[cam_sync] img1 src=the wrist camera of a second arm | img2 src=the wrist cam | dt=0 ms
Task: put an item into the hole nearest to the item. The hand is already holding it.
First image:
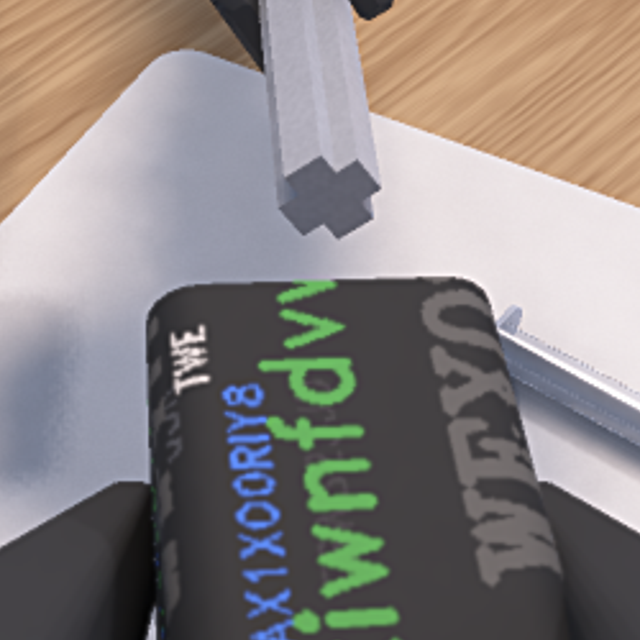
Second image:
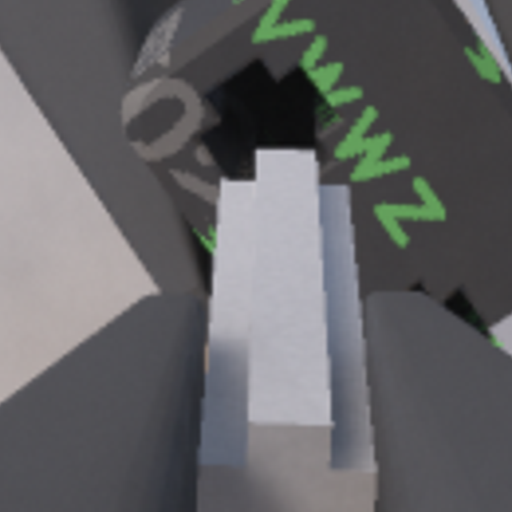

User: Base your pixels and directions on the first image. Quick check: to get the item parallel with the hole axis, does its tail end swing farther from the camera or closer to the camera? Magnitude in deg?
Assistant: Closer, 5°
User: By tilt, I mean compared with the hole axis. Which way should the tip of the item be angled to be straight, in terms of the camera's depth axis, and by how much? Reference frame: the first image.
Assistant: Away from the camera, 5°
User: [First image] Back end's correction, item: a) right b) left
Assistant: b
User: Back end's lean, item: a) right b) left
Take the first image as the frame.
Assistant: a
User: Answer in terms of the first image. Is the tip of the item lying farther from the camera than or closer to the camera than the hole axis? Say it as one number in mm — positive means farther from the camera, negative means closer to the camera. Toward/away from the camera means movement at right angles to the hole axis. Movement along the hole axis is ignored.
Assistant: 2.5
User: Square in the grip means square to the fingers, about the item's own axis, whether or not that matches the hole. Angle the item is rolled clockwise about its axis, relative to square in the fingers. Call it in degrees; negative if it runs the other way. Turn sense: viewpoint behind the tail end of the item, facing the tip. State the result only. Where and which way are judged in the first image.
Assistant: 3
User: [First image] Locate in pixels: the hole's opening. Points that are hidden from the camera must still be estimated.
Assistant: (359, 349)
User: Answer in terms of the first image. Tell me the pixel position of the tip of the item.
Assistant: (329, 198)
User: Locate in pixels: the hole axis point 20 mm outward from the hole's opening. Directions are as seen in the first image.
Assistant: (330, 194)
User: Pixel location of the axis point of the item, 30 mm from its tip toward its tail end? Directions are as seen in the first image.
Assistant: (307, 30)
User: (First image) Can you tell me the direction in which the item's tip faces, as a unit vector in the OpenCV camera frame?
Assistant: [0.08, 0.76, -0.64]
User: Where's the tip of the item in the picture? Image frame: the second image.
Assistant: (282, 210)
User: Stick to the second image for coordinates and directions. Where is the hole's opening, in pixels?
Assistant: (268, 128)
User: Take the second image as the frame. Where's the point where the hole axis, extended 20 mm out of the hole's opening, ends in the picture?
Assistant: (268, 175)
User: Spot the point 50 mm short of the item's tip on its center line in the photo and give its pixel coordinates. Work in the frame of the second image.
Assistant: (285, 489)
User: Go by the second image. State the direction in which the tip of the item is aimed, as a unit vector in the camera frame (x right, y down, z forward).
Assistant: [0.00, -0.37, 0.93]
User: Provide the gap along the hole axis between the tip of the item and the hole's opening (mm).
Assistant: 22.2 mm
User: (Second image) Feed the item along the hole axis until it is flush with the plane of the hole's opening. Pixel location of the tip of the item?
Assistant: (282, 155)
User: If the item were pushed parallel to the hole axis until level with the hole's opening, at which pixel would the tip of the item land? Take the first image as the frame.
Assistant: (361, 368)
